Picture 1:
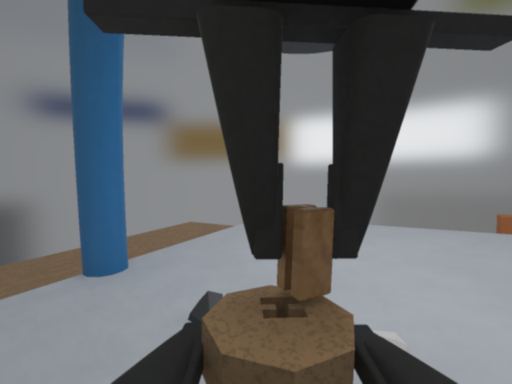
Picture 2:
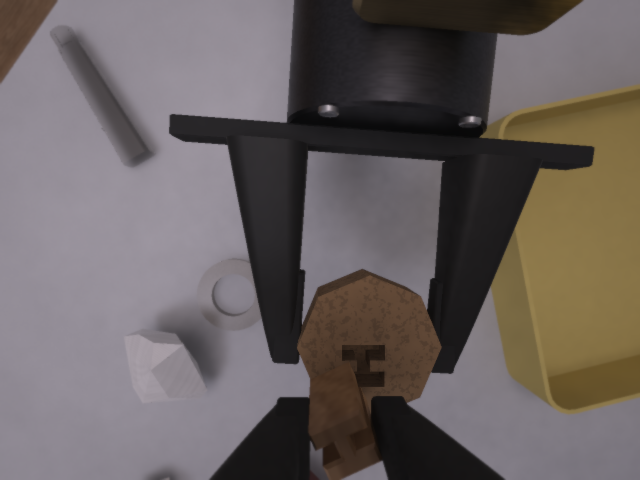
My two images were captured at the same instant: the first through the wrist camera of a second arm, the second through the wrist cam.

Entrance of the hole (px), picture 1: [282, 306]
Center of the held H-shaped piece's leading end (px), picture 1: [302, 290]
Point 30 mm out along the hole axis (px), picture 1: [284, 205]
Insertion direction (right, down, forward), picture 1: [-0.01, 1.00, 0.08]
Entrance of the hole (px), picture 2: [363, 366]
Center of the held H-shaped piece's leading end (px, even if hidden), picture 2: [338, 388]
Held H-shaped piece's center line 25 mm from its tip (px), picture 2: [344, 443]
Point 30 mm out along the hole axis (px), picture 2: [384, 425]
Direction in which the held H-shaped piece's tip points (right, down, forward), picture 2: [0.00, -0.03, 1.00]
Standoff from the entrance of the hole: 2.2 mm
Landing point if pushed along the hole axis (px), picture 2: [337, 385]
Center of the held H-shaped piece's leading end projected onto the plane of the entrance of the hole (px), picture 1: [302, 297]
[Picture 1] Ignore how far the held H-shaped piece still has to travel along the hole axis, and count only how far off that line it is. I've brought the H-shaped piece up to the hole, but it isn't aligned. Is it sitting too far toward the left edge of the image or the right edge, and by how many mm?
The right edge, 6.1 mm
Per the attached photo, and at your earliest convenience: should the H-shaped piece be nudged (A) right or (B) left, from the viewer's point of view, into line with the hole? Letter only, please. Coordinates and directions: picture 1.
B
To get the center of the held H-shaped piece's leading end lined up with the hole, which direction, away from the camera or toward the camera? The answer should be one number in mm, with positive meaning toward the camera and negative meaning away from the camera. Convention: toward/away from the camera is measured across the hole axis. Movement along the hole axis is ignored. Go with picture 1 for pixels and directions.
7.0
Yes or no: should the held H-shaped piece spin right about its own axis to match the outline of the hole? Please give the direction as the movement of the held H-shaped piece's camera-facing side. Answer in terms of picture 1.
No
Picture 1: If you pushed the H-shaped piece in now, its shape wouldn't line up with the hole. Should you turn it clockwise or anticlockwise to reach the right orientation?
Turn it clockwise.
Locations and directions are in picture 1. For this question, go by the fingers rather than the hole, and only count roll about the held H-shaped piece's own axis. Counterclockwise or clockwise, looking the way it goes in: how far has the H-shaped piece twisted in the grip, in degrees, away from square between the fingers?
counterclockwise, 24.9 degrees
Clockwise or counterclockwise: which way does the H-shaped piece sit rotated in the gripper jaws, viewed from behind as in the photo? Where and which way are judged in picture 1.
Counterclockwise
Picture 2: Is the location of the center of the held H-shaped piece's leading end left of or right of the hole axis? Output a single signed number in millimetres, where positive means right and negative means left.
-8.6
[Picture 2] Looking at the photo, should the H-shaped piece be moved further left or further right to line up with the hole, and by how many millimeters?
Further right, 8.6 mm
